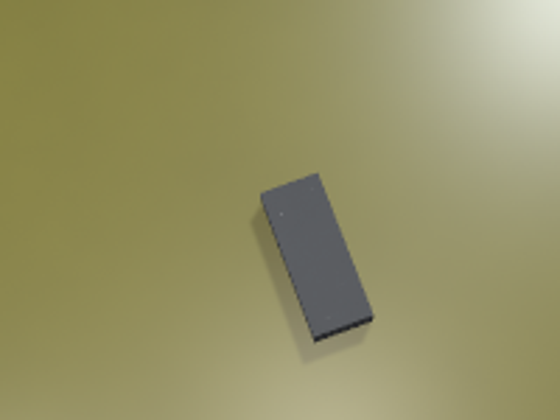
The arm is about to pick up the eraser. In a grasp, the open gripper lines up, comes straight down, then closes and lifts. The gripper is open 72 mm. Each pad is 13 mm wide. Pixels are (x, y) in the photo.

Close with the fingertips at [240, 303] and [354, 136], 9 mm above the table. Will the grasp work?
Yes.
